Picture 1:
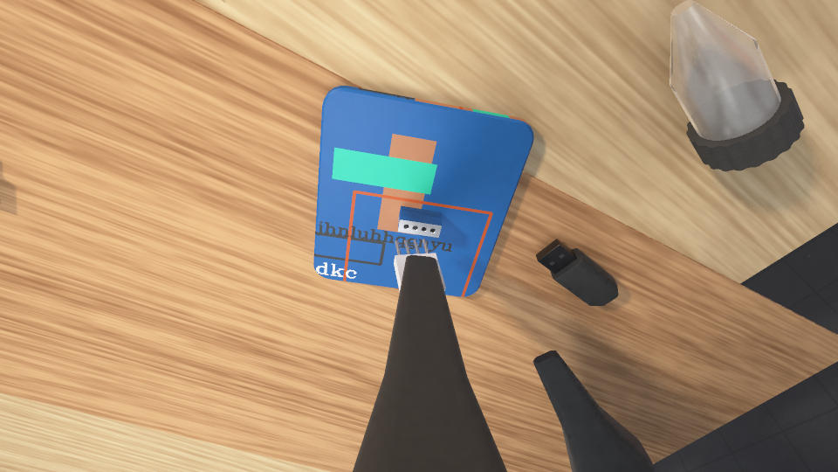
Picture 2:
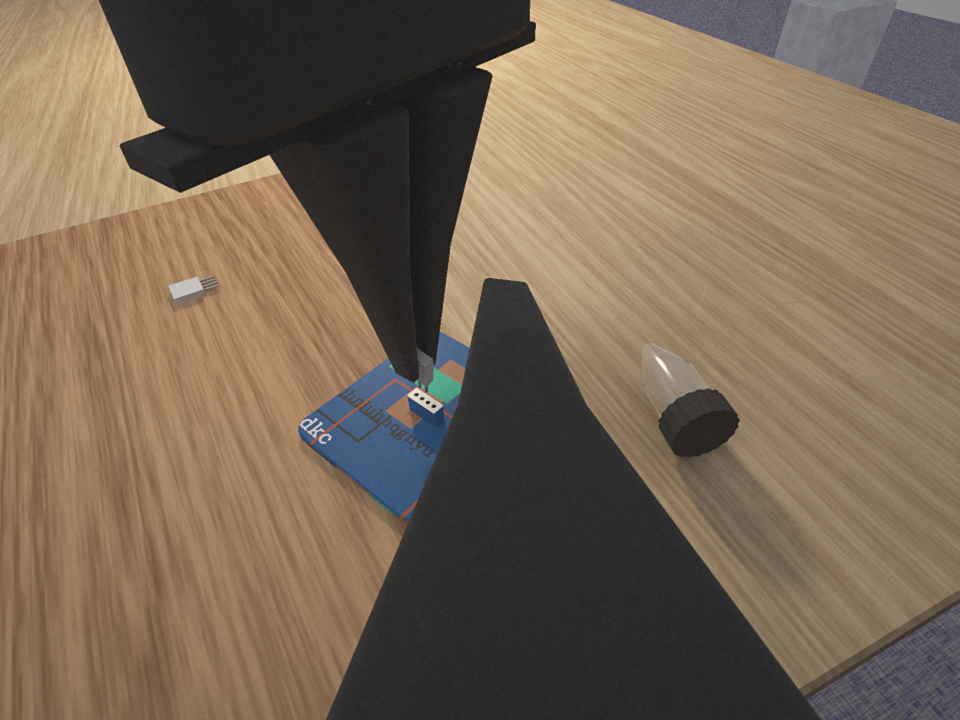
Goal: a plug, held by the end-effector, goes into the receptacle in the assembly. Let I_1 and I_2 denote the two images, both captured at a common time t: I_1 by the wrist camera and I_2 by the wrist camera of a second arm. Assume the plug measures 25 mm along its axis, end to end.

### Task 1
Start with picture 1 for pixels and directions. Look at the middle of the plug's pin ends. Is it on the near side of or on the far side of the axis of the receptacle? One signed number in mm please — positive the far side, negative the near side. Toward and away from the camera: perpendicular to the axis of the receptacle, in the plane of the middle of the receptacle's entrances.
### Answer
-0.3
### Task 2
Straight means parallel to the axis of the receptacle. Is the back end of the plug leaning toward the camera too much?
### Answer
No
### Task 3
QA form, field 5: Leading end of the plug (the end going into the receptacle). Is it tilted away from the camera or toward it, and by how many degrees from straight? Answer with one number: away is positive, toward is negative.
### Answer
-9.3°
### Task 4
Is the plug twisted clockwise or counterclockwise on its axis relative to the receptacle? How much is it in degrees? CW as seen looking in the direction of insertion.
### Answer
3.4 degrees counterclockwise
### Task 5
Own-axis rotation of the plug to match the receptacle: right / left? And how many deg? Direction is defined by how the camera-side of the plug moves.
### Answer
3.4 degrees right
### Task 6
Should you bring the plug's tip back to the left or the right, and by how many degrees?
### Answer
The right, 11.4°
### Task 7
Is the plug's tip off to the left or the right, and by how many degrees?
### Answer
The left, 11.4°
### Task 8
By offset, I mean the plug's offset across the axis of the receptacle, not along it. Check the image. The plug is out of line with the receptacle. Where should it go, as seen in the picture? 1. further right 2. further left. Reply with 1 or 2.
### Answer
1
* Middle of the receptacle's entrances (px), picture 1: (419, 228)
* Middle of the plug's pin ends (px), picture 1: (410, 240)
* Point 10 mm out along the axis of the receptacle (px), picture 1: (419, 244)
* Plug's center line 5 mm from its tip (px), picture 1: (412, 250)
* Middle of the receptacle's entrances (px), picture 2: (425, 400)
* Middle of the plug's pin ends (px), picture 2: (416, 384)
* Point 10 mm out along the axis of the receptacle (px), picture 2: (422, 384)
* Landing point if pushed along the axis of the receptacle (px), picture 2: (418, 397)
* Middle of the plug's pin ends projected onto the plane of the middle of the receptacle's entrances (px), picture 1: (410, 228)
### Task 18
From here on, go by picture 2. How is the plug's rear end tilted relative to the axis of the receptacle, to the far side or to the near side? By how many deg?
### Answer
14.4 degrees to the near side
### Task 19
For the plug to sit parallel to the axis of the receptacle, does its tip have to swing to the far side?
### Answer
No
